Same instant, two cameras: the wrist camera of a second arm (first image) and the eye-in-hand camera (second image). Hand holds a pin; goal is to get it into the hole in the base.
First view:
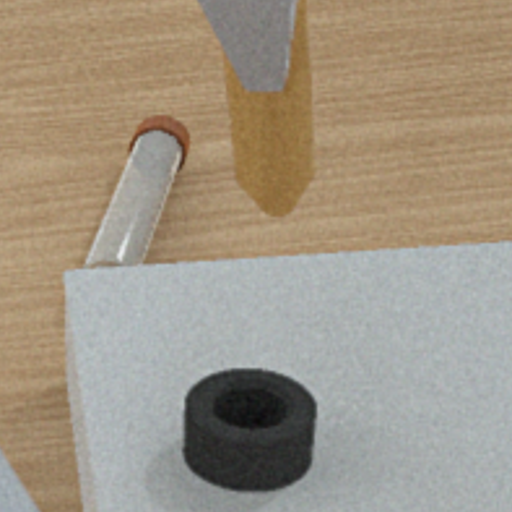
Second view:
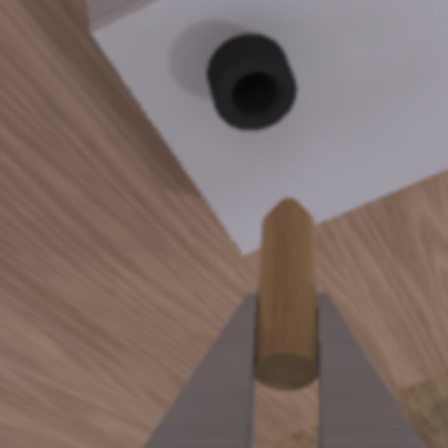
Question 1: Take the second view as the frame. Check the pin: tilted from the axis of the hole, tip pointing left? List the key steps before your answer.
Tip at (288, 205)
30 mm back along its center line: (287, 310)
If it were straight, that would be at (324, 315)
The difference has a component of 33.4 px left
At about 5.3 px/mm, that's 33.4 / 5.3 = 6.3 mm
Its back end leans asin(6.3 / 30) = 12° that way, so its tip points right
So: no
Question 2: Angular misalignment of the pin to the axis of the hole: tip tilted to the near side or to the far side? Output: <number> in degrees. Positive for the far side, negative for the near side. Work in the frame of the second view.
8
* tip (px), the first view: (278, 207)
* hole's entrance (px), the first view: (250, 403)
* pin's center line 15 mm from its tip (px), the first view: (271, 125)
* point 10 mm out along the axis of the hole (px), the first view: (253, 351)
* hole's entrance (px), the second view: (255, 96)
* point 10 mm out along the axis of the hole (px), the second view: (264, 122)
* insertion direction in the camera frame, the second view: [-0.23, -0.80, 0.55]
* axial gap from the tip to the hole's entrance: 36.0 mm
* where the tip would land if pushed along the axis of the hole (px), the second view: (256, 104)
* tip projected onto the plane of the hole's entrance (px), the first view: (264, 405)
